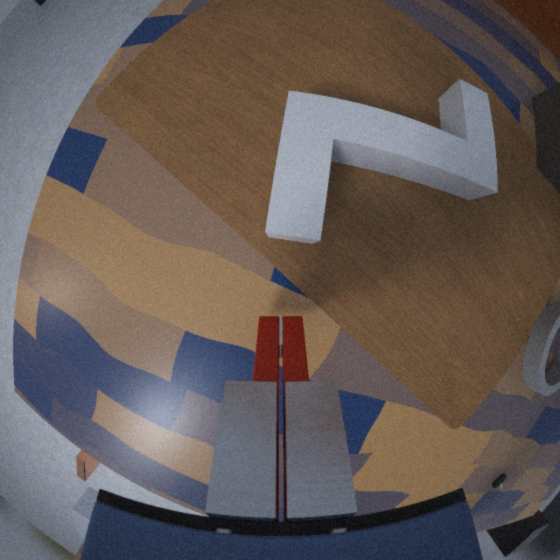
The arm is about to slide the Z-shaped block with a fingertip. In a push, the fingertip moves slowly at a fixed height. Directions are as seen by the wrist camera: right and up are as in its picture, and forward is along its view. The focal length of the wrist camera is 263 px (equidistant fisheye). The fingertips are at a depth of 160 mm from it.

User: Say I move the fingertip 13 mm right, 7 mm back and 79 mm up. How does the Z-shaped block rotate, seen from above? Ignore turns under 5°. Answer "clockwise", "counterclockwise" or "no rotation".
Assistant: clockwise

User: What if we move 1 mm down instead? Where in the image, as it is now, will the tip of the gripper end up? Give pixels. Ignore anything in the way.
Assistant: (280, 322)
